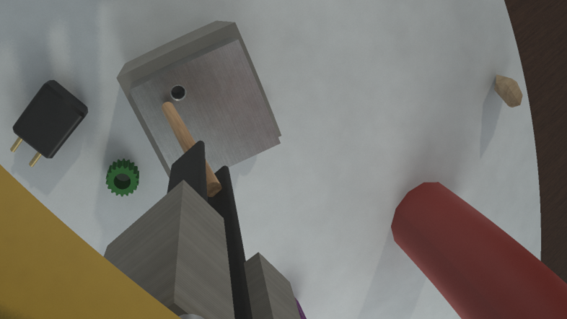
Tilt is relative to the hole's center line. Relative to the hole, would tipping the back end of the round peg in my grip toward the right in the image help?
No

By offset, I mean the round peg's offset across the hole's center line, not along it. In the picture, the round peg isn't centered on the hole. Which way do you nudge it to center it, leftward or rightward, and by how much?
Rightward, 5.9 mm

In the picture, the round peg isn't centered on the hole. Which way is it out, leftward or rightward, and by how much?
Leftward, 5.9 mm

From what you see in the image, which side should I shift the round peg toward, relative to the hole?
The right

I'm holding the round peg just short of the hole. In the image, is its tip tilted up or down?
Up

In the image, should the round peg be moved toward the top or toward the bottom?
Top

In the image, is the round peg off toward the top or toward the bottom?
Bottom

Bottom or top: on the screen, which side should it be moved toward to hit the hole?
top
